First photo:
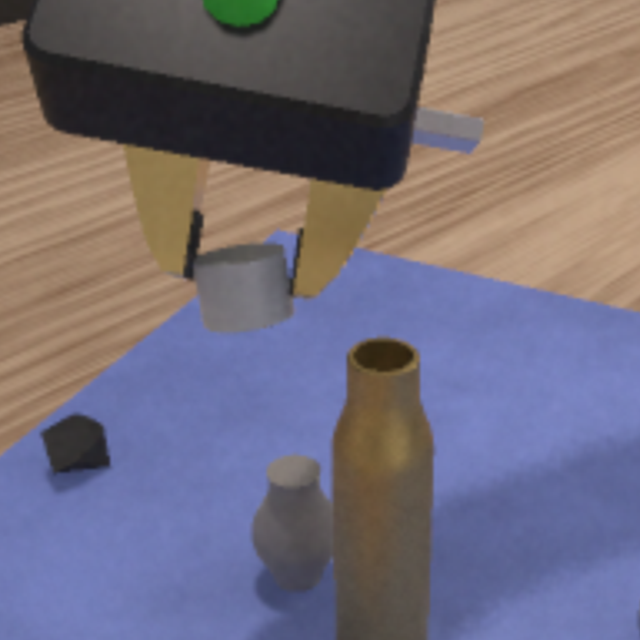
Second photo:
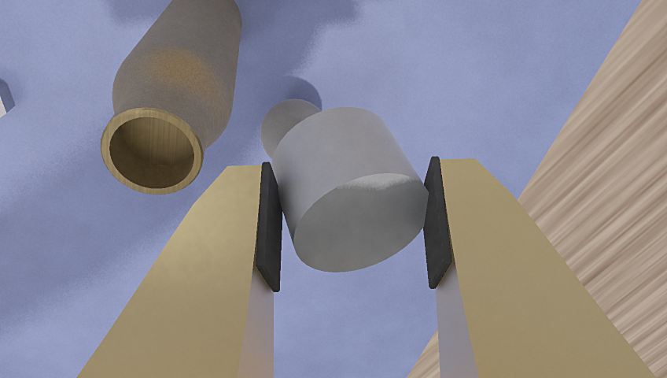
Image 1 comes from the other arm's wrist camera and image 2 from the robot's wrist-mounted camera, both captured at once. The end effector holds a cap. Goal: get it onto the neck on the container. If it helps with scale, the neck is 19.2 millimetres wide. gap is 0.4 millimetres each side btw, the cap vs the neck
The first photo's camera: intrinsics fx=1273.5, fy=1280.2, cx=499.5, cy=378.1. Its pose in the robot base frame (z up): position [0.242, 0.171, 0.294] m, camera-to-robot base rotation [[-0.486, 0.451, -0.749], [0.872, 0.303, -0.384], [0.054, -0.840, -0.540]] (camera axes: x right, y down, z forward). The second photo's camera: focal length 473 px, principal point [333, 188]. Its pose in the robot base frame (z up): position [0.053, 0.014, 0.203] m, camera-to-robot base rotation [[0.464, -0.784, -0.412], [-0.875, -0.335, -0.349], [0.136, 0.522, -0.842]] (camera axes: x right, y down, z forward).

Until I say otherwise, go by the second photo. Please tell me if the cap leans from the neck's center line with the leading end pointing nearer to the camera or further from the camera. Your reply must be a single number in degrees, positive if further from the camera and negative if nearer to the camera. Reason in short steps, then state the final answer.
Leading end at [332, 158]
10 mm back along its center line: [350, 196]
If it were straight, that would be at [341, 187]
The difference has a component of 10.5 px further from the camera
At about 5.1 px/mm, that's 10.5 / 5.1 = 2.1 mm
Its tail end leans asin(2.1 / 10) = 12° that way, so its leading end points nearer to the camera
=> -12
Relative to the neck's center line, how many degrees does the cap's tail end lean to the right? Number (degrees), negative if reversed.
+12
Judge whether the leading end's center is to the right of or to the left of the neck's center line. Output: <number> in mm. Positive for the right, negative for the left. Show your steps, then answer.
Leading end at [332, 158], neck at [152, 154]
Gap along the axis ≈ 9.5 mm
Pushed straight on, it lands at [326, 136]
Its miss has a component of 172.6 px to the right
Scale that way ≈ 5.13 px/mm
Offset = 172.6 / 5.13 = 33.6 mm
=> +33.6
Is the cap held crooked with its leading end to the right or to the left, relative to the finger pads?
Left
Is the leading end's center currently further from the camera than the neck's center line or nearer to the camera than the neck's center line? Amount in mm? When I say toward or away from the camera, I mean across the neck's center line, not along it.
6.9 mm nearer
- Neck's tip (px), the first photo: [383, 355]
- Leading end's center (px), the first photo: [249, 319]
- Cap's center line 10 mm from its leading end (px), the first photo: [242, 281]
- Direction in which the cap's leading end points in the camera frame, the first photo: [0.11, 0.94, 0.32]
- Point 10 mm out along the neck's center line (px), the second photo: [142, 180]
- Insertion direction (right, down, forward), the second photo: [-0.14, -0.52, 0.84]
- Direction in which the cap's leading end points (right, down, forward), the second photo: [-0.29, -0.69, 0.66]
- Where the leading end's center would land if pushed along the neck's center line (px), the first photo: [251, 351]
